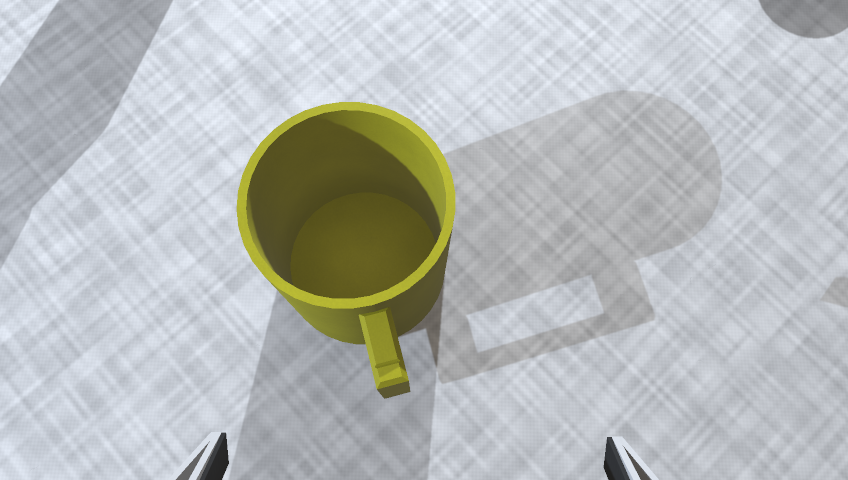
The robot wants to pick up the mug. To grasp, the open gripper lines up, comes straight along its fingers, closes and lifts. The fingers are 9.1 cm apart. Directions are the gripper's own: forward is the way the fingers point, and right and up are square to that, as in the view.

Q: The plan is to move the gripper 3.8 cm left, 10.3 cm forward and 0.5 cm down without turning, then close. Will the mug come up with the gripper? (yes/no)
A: yes
